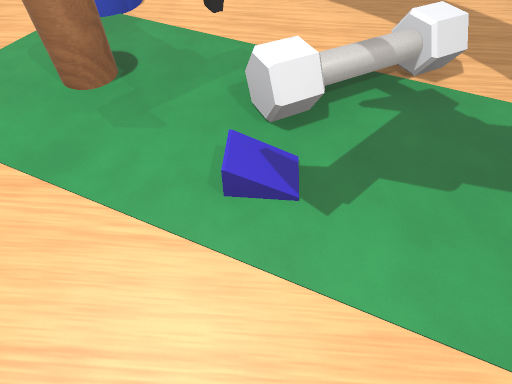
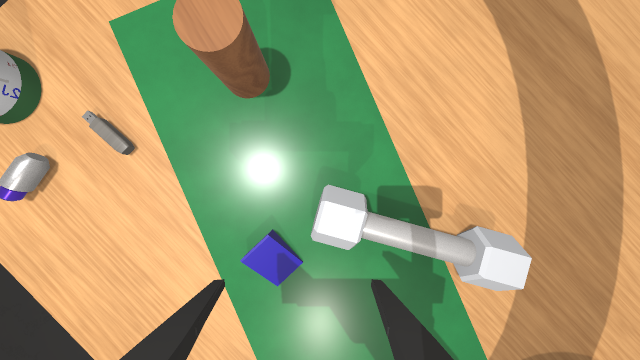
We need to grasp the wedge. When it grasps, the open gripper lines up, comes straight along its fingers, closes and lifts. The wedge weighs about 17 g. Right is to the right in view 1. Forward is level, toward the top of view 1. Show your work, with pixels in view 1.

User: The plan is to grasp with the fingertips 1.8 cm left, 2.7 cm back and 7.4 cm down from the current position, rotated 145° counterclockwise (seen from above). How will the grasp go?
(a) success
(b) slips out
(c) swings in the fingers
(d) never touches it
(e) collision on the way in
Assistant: Open fingertips: [178, 149] and [320, 139]
Their height above the table: 2.1 cm
Way in: clear.
The fingers overlap it by 0.2 cm from their tips.
They meet a corner or a slope.
That's too steep for friction to hold.
Answer: b
